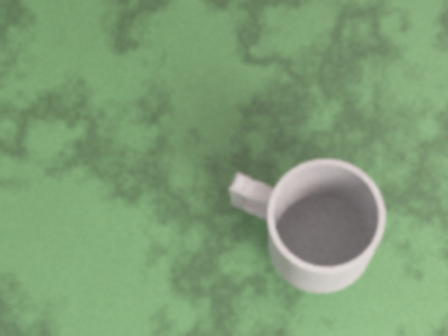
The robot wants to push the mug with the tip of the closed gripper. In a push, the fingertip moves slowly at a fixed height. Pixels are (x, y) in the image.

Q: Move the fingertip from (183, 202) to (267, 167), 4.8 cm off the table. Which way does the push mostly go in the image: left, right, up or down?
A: right

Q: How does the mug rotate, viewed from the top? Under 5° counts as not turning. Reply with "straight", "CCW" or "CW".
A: CW
